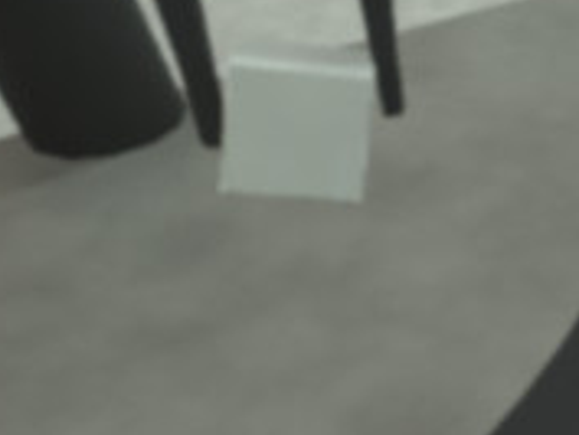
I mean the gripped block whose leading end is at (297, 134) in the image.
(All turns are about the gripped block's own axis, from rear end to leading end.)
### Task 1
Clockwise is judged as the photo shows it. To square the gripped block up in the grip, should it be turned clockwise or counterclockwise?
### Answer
Counterclockwise
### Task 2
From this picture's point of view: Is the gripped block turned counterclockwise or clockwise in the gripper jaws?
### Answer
Clockwise
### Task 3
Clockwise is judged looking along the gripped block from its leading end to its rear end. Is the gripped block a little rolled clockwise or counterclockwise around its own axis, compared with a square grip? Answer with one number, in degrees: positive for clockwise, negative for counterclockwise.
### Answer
17.0
